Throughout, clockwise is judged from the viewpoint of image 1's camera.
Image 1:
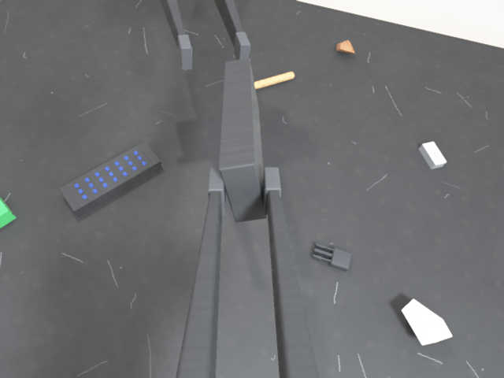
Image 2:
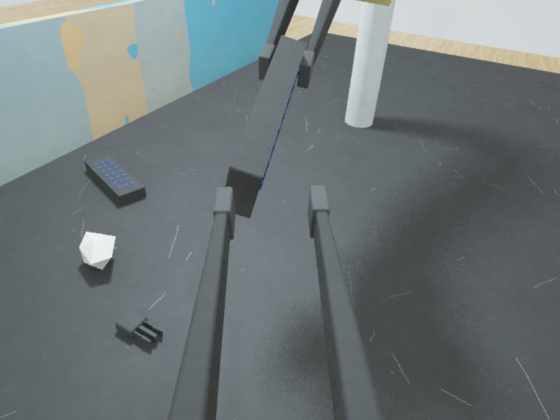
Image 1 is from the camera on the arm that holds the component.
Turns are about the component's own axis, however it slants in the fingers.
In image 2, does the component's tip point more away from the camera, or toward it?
toward
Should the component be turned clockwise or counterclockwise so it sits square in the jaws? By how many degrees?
10° clockwise
